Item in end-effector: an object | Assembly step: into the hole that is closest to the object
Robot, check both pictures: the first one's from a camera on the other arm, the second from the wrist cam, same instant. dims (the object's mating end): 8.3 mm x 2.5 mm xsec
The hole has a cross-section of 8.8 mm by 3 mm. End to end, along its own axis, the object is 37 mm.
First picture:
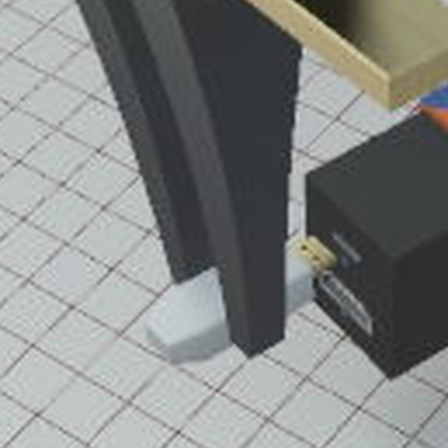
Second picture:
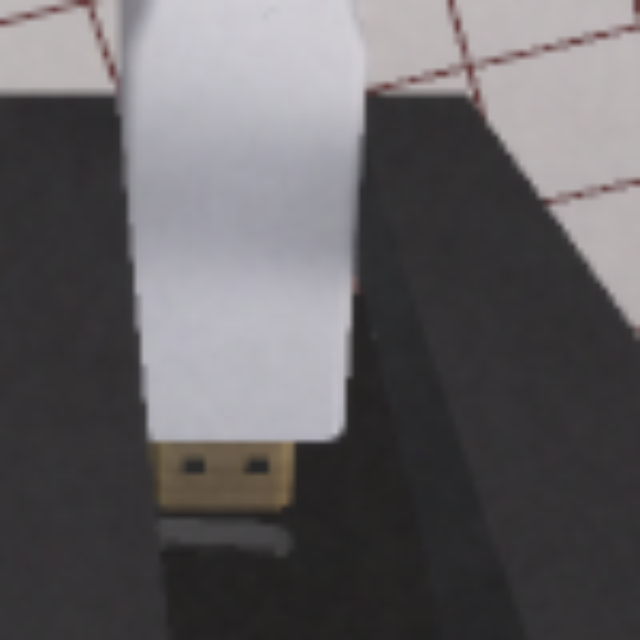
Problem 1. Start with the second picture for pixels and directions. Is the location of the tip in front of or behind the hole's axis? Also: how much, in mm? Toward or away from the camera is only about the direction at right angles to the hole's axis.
2.0 mm in front

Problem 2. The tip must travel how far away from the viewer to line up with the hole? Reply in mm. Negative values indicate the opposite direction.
2.0

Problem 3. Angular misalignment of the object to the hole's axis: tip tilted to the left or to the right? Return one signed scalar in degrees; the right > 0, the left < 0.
0
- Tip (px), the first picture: (324, 249)
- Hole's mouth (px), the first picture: (345, 245)
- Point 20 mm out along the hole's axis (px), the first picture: (257, 294)
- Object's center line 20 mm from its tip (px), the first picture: (236, 299)
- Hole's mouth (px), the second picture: (218, 538)
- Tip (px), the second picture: (220, 497)
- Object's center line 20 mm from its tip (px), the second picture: (232, 202)
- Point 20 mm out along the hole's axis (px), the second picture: (230, 254)
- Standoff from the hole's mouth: 4.7 mm
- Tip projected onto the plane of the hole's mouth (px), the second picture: (218, 561)
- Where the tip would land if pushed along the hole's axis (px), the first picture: (345, 238)
